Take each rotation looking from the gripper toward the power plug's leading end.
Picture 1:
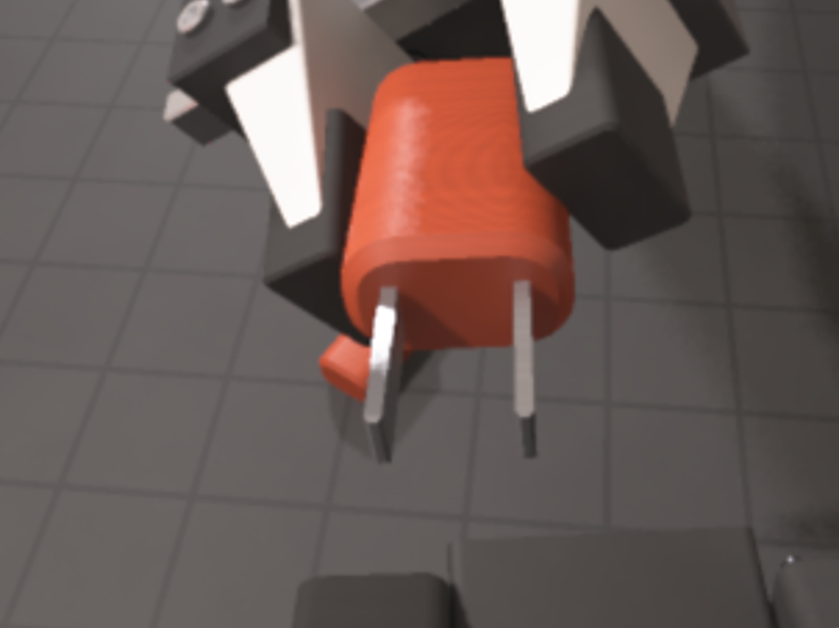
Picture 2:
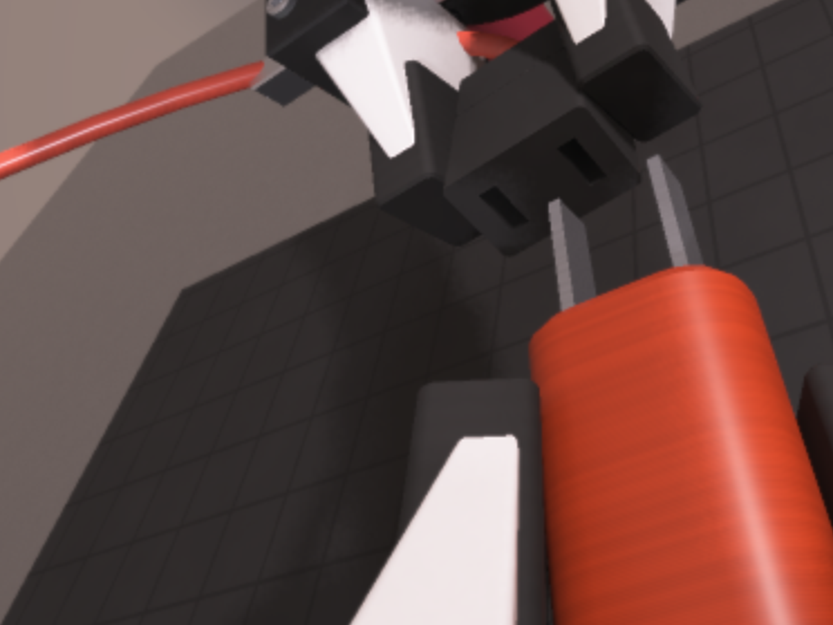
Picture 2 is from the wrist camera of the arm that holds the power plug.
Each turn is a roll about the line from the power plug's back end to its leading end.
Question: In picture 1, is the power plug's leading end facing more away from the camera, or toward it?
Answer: toward
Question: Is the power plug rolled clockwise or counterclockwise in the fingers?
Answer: counterclockwise
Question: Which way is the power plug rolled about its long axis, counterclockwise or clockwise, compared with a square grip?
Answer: counterclockwise
